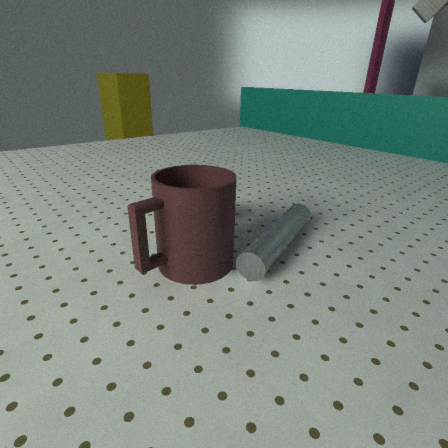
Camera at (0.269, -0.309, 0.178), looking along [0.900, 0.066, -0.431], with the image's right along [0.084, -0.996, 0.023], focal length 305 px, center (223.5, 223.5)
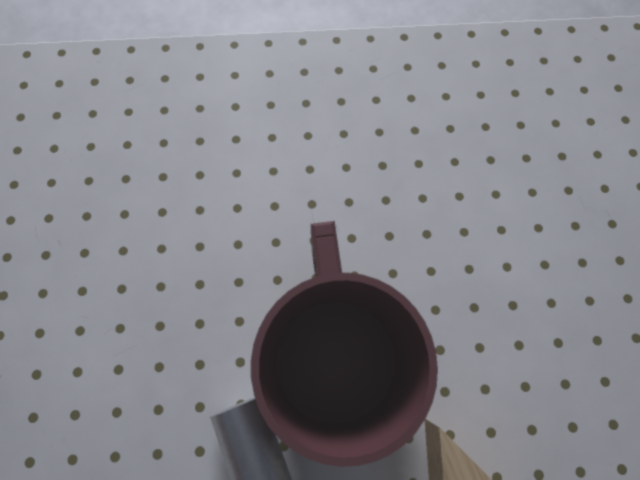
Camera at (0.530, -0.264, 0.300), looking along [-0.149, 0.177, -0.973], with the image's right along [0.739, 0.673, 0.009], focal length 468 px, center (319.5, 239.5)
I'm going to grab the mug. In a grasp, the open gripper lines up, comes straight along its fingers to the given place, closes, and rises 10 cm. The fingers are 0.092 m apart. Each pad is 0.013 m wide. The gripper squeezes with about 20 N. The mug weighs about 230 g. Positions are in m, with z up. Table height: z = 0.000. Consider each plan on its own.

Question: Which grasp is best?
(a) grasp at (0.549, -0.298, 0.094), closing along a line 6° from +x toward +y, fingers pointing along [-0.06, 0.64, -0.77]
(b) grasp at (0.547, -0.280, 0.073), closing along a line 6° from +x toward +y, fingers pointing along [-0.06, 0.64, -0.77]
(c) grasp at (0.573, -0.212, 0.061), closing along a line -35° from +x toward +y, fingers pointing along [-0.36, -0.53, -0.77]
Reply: (b)
